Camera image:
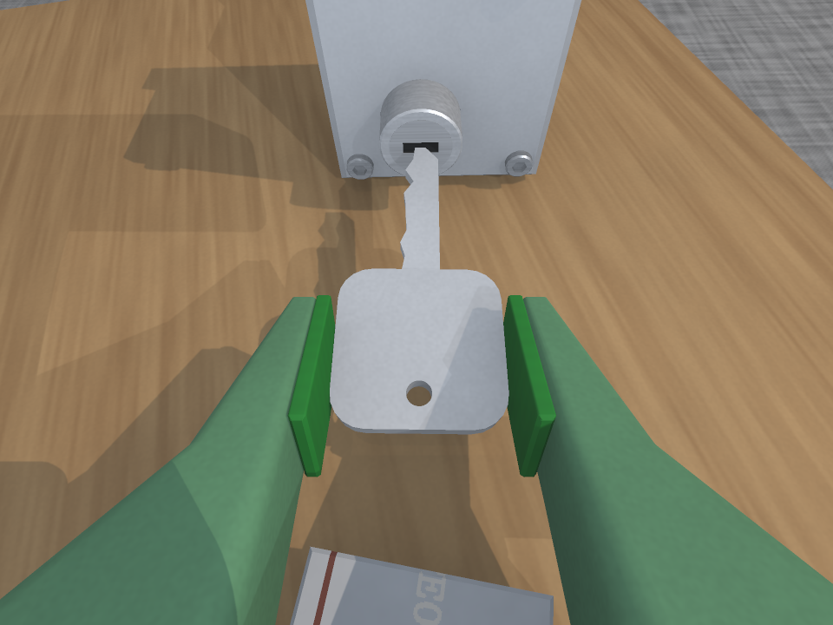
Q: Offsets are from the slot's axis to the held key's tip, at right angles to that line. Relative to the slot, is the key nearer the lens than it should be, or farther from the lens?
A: Nearer

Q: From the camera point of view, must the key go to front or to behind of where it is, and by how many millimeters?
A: To behind, 0.6 mm

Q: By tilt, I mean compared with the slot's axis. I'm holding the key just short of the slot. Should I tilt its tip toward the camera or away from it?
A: Away from the camera.
